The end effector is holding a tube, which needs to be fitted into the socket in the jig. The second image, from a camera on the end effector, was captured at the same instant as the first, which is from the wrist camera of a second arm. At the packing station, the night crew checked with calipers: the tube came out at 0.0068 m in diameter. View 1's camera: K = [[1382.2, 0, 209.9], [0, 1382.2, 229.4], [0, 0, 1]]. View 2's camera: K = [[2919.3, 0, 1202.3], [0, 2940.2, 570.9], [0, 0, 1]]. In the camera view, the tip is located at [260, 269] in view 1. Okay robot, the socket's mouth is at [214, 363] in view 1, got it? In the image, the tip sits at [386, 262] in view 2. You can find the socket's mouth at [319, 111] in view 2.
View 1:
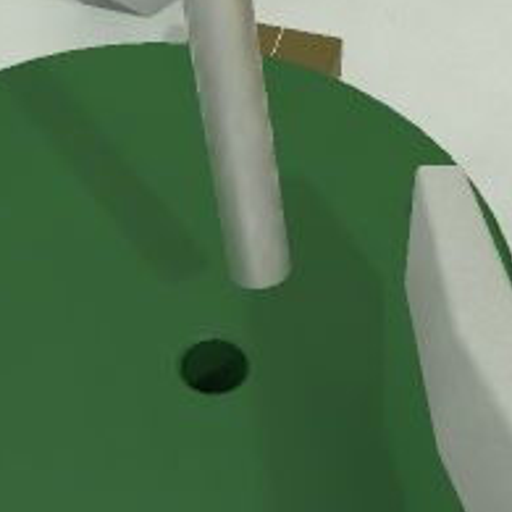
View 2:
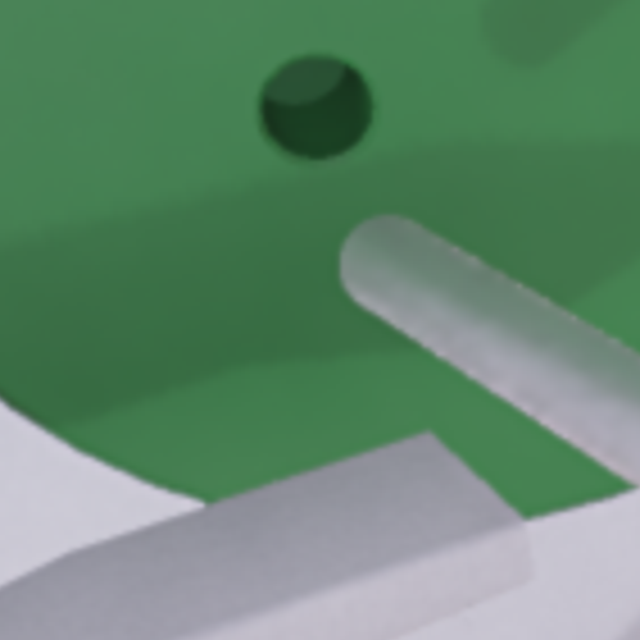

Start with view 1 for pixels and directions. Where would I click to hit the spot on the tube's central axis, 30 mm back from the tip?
[221, 28]

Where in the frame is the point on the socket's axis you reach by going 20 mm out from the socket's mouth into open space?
[211, 254]

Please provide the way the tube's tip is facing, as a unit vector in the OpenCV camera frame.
[0.15, 0.80, 0.58]

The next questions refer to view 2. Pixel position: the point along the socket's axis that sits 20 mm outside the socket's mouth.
[367, 218]

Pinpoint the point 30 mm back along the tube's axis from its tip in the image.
[568, 375]

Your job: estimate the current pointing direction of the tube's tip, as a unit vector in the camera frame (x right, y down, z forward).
[-0.59, -0.31, 0.74]

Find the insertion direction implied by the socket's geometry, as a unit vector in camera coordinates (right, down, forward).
[-0.40, -0.49, 0.78]

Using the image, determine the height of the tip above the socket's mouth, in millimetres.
15.9 mm

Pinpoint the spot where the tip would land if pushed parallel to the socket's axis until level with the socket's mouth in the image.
[347, 175]

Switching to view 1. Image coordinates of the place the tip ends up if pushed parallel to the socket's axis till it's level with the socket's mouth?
[259, 354]

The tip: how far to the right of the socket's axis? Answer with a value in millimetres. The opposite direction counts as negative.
5.4

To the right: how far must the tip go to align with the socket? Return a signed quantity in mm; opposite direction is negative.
-5.4

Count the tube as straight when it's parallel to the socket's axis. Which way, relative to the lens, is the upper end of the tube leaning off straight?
Away from the lens

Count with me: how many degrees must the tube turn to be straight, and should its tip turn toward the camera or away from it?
13 degrees, away from the camera.

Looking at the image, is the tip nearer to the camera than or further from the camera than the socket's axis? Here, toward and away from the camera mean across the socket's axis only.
Further

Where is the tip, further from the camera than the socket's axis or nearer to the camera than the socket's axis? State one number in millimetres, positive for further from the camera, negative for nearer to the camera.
1.3

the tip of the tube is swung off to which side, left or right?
right

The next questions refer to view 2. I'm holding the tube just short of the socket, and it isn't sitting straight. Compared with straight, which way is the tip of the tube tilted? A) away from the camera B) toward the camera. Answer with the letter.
A

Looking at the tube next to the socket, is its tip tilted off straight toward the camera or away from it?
Its tip is tilted off away from the camera.
